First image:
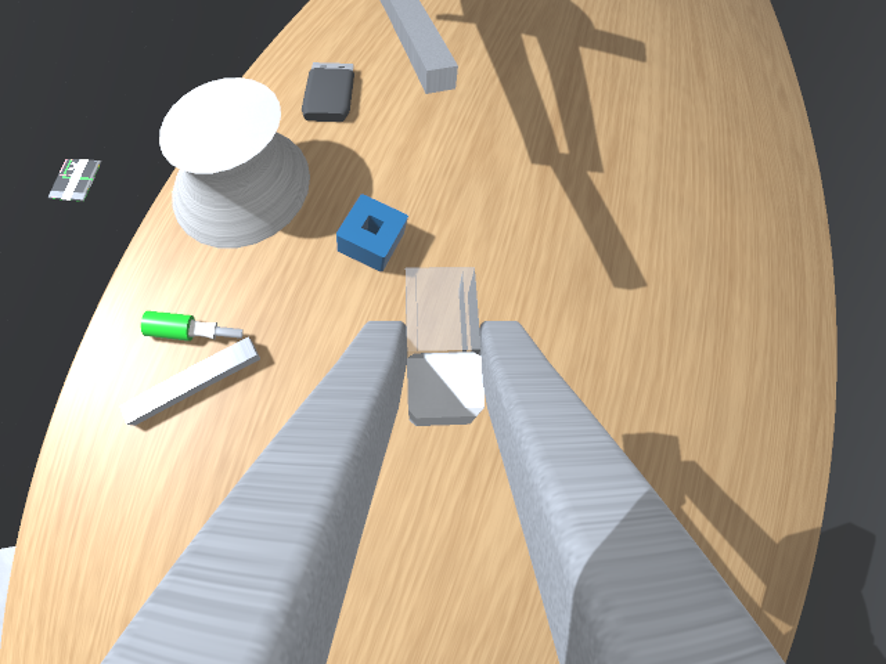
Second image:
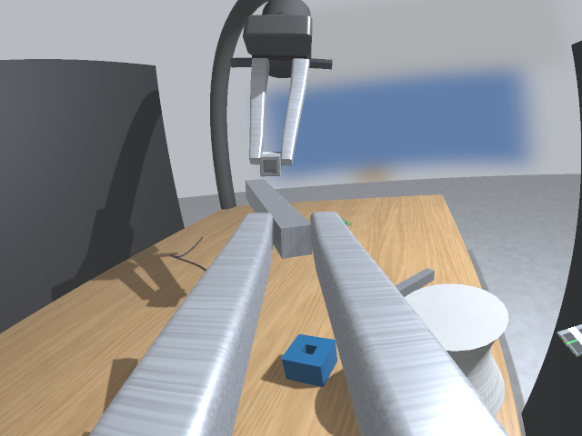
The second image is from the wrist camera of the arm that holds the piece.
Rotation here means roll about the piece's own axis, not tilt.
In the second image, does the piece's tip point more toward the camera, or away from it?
away
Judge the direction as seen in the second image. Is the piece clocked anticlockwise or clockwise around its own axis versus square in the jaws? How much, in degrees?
0°
